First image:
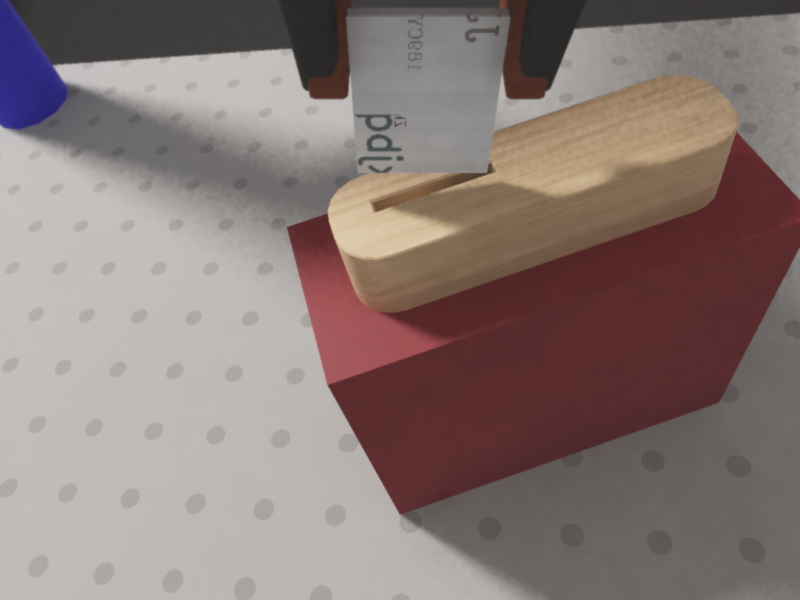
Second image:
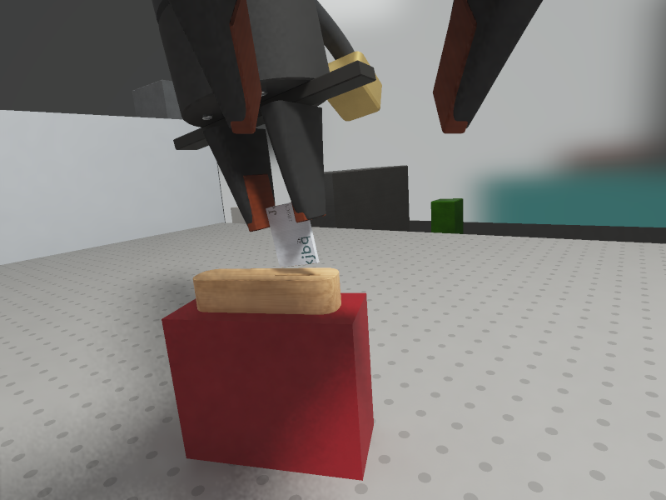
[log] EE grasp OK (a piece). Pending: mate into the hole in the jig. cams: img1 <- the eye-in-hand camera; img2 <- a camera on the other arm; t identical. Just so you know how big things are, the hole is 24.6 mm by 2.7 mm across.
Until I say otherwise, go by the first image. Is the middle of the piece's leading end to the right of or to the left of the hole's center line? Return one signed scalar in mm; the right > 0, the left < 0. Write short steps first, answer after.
Lower end at (422, 169), hole at (433, 185)
Gap along the axis ≈ 5.1 mm
Pushed straight in, it lands at (425, 188)
Its miss has a component of 8.4 px to the left
Scale that way ≈ 5.2 px/mm
Offset = 8.4 / 5.2 = 1.6 mm
Final answer: -1.6
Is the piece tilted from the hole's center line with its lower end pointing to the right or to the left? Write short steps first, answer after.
Lower end at (422, 169)
30 mm back along its center line: (427, 23)
If it were straight, that would be at (394, 26)
The difference has a component of 33.1 px to the right
At about 6.72 px/mm, that's 33.1 / 6.72 = 4.9 mm
Its back end leans asin(4.9 / 30) = 9° that way, so its lower end points to the left
Final answer: left
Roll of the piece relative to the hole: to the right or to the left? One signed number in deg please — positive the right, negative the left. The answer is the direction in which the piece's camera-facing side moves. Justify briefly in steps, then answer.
Across its lower end, its midline runs from (357, 169) to (486, 169)
Matched to the hole, that would run from (359, 183) to (482, 157)
So it's rolled about 16° to the left
Final answer: -16
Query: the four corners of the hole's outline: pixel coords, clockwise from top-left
(371, 201), (491, 161), (496, 170), (375, 210)
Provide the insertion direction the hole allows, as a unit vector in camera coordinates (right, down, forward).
[0.17, 0.56, 0.81]
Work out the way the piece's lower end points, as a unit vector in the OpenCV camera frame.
[0.00, 0.57, 0.83]
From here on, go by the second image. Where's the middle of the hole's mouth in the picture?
(296, 274)
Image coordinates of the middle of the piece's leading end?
(299, 265)
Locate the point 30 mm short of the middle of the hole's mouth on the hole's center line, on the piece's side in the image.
(291, 217)
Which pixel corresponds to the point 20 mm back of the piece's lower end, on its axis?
(290, 227)
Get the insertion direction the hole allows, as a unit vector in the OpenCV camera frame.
[0.07, 0.97, 0.21]
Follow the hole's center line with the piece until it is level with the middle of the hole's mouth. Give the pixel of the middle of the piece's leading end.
(299, 274)
